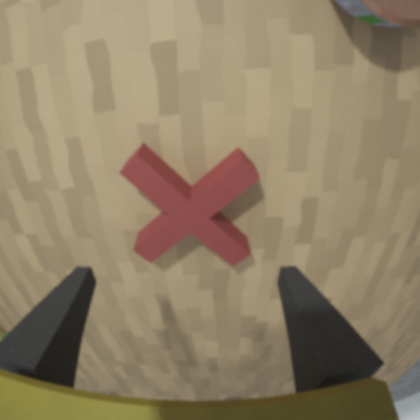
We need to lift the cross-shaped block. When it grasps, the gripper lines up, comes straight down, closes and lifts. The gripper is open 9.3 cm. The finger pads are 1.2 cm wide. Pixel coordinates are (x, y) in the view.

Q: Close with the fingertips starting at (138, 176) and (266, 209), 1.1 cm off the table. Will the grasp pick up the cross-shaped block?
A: No
